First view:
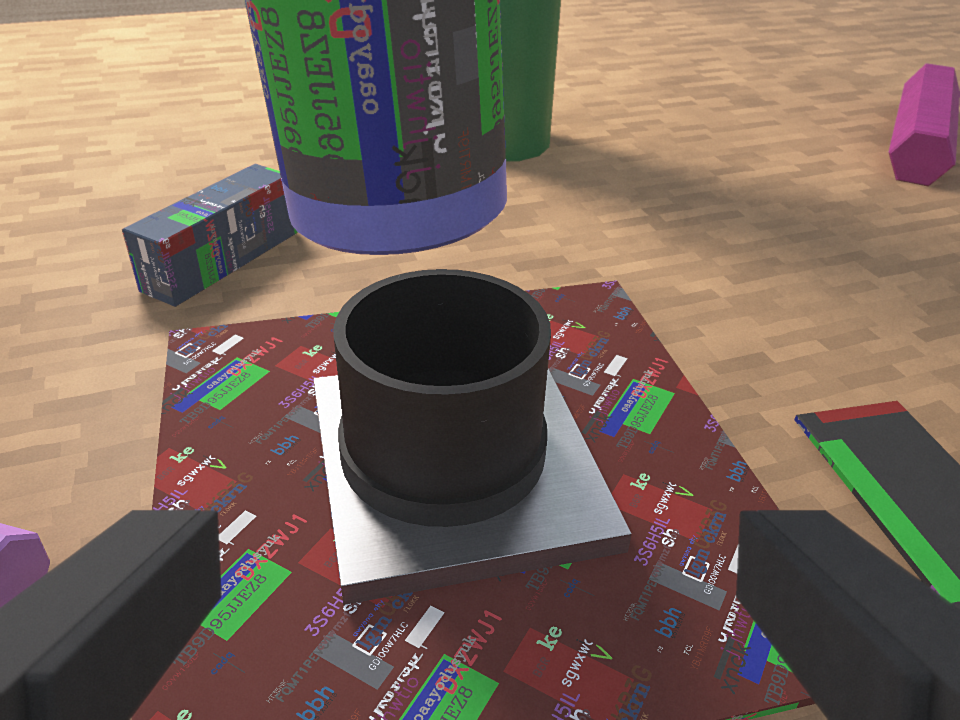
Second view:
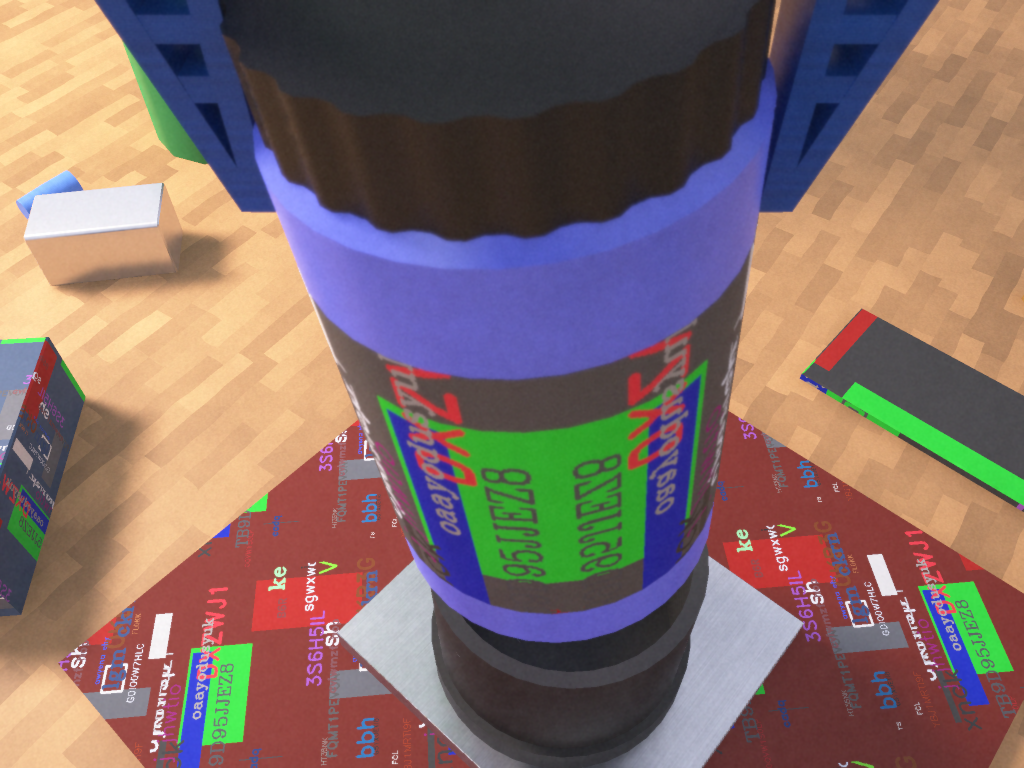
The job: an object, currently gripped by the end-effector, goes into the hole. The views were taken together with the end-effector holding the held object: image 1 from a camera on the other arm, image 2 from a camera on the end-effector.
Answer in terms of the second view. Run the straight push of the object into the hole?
No. Swing the object's tail end 5° to the right, pivoting on its lower end. Move the object 3.0 mm to the right and 12.6 mm further from the camera. Then push it straight in.
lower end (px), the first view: (399, 208)
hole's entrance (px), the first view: (442, 325)
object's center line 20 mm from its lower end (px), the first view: (390, 130)
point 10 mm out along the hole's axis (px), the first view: (442, 296)
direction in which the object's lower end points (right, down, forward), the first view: [0.06, 0.82, 0.57]
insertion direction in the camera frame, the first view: [-0.02, 0.79, 0.61]
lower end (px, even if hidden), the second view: (556, 500)
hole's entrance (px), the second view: (567, 548)
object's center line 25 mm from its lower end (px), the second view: (547, 418)
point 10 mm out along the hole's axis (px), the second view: (569, 526)
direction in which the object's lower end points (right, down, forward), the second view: [0.09, 0.62, 0.78]
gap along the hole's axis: 40.9 mm
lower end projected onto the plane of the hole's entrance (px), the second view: (549, 599)
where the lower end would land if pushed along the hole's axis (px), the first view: (404, 339)

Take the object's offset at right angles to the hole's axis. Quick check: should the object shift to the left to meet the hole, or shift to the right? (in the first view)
It should shift to the right.

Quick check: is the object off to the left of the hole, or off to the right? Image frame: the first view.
It's off to the left.
